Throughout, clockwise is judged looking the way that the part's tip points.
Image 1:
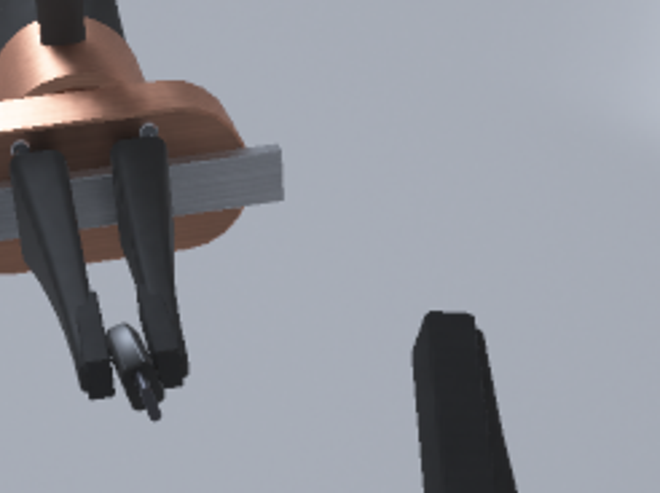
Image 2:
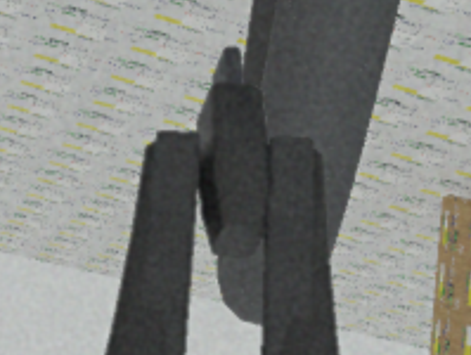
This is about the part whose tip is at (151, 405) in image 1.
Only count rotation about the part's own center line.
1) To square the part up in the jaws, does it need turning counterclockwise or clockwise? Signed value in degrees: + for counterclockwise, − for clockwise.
+13.0
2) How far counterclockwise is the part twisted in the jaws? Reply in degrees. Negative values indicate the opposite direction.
-13.0
